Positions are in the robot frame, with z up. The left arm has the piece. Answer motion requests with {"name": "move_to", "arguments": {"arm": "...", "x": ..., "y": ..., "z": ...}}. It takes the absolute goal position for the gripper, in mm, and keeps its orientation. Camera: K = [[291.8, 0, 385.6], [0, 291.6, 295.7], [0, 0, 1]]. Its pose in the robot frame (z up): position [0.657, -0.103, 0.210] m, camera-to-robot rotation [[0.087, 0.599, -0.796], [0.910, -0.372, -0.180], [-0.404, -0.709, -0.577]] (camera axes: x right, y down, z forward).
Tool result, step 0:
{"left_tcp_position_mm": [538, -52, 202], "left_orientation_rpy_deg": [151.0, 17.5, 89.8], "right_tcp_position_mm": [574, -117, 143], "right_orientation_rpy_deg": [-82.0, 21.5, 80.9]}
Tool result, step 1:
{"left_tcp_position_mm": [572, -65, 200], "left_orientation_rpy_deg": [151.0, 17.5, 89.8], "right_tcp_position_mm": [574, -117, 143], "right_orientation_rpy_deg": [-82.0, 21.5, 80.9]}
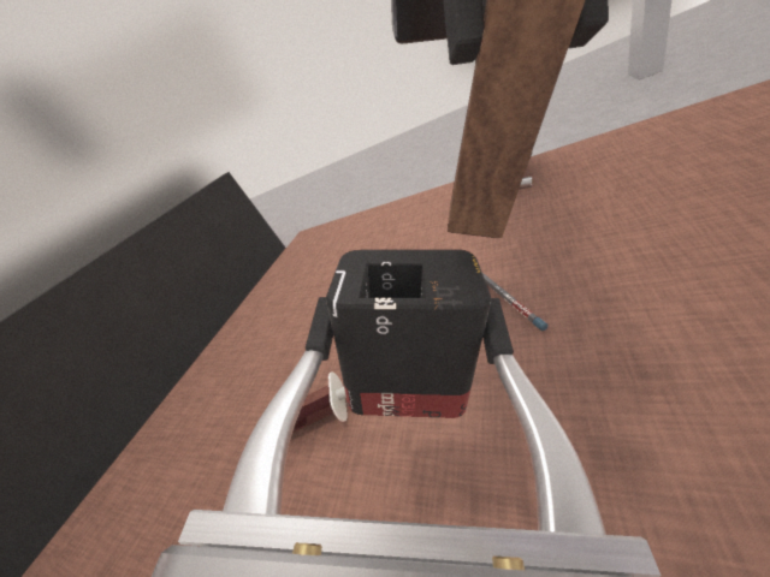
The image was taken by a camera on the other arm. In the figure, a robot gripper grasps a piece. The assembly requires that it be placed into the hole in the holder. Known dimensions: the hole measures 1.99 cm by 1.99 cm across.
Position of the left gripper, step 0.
[538, -52, 202]
